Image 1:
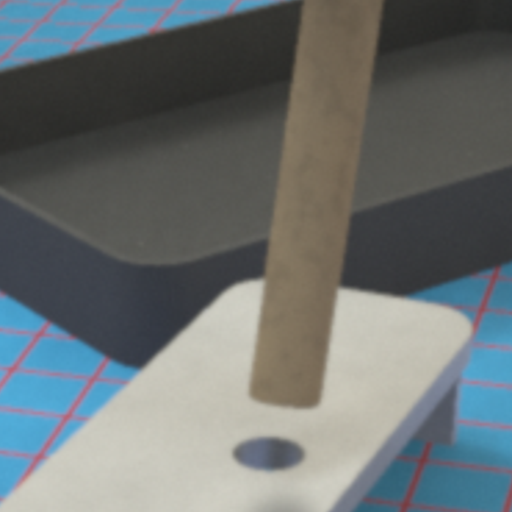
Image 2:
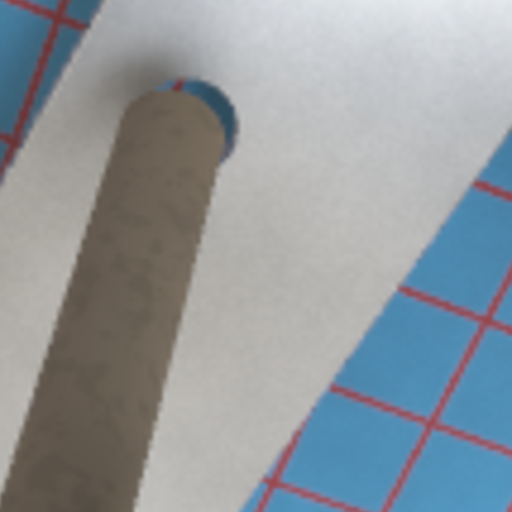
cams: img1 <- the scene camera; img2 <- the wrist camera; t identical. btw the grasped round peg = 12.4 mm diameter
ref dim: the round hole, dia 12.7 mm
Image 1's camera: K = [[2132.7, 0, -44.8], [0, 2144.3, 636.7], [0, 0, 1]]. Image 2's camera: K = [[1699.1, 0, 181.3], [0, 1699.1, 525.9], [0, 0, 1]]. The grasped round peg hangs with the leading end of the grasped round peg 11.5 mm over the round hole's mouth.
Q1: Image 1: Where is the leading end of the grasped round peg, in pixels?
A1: x=283, y=402
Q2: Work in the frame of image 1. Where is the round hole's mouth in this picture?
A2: x=268, y=453
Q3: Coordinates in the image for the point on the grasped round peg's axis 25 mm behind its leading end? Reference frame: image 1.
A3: x=305, y=253
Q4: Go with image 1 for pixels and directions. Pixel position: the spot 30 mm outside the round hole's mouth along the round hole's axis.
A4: x=274, y=293
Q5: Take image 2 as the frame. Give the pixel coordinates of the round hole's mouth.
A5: x=187, y=129
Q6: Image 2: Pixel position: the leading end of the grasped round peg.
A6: x=172, y=132
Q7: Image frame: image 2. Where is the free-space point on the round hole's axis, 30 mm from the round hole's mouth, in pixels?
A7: x=188, y=215
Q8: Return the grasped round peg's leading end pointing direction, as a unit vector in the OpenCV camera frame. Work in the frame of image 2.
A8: [0.16, -0.73, 0.67]
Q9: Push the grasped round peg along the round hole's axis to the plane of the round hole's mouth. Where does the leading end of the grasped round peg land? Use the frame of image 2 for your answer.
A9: x=173, y=102
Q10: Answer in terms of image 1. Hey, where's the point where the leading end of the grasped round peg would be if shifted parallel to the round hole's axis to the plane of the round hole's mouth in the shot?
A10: x=281, y=462
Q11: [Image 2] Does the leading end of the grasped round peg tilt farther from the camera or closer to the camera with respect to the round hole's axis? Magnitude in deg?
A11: 16° closer
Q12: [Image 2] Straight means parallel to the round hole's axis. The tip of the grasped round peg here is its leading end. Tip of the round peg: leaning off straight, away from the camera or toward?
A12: Toward
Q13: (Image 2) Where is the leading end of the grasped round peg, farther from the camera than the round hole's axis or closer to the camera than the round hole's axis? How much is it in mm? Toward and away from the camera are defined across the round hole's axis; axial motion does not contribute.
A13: 3 mm closer
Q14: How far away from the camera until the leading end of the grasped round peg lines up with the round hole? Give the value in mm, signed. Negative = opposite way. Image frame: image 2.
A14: +3
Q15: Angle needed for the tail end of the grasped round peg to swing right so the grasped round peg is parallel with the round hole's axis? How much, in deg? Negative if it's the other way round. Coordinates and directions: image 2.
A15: +9
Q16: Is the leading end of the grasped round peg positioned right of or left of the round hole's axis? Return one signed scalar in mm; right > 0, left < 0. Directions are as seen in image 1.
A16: +2
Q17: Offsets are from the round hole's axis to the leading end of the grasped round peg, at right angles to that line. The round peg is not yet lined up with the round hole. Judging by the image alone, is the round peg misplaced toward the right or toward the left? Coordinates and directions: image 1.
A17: Toward the right
